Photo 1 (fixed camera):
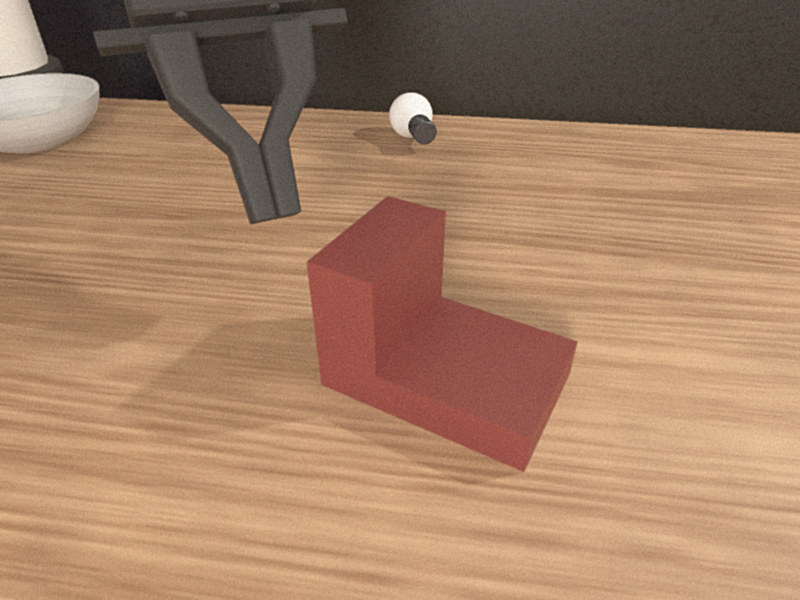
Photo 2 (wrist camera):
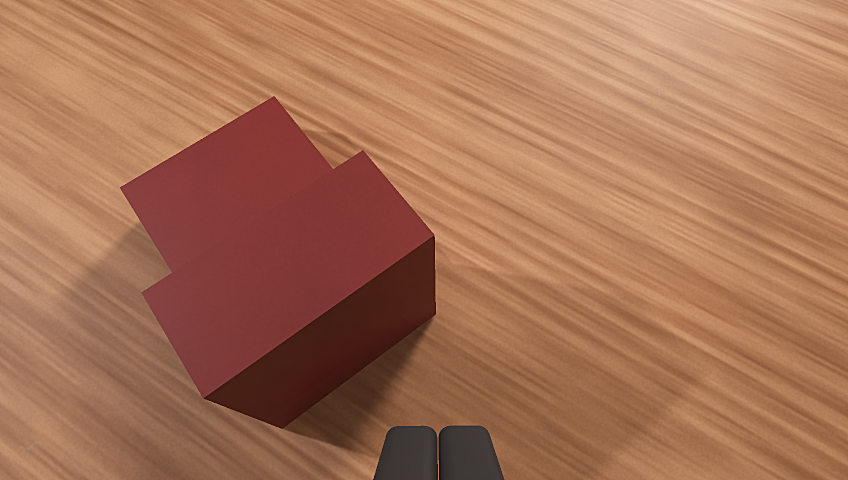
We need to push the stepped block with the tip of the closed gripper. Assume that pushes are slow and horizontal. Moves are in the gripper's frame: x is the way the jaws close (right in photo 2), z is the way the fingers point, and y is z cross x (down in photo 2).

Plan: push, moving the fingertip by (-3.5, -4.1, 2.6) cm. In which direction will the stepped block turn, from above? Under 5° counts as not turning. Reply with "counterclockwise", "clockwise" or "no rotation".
no rotation

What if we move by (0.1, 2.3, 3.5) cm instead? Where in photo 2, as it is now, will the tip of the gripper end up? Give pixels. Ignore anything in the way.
(442, 476)

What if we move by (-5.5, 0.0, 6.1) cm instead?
(249, 356)
